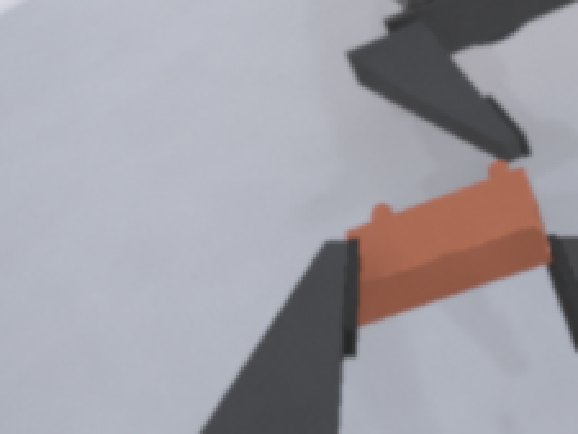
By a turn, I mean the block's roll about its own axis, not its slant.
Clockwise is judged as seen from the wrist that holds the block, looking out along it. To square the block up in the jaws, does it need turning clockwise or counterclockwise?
Clockwise
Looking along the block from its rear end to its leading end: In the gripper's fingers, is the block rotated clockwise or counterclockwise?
Counterclockwise
